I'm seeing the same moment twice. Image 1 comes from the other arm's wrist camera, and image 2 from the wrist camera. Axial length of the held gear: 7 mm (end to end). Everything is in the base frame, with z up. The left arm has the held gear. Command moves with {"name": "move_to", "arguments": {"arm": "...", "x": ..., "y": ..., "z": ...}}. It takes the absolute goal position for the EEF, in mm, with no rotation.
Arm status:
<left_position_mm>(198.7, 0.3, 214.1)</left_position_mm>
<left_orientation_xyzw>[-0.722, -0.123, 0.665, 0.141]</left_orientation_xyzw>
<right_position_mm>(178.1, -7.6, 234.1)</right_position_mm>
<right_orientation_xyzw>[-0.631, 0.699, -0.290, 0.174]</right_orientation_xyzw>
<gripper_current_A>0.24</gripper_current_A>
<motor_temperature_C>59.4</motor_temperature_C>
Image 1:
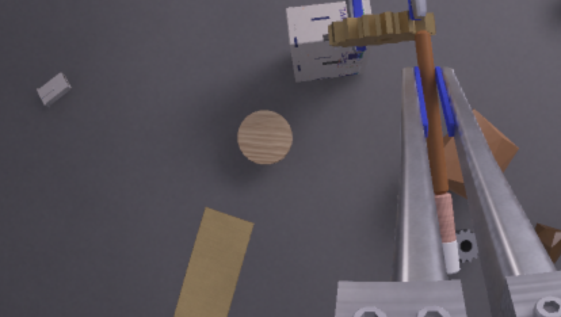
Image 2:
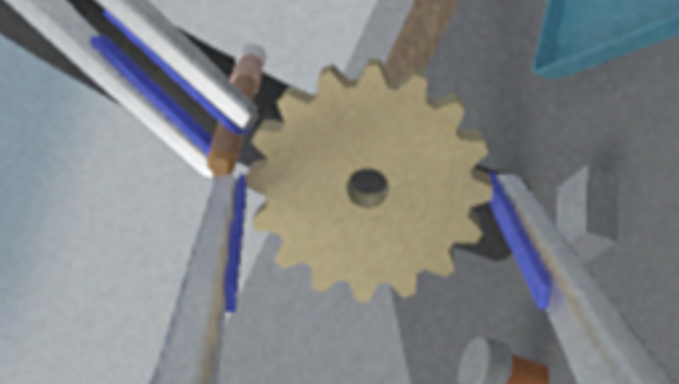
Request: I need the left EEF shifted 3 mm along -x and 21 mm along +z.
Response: {"name": "move_to", "arguments": {"arm": "left", "x": 195.7, "y": 0.3, "z": 235.1}}
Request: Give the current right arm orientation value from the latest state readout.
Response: [-0.631, 0.699, -0.290, 0.174]
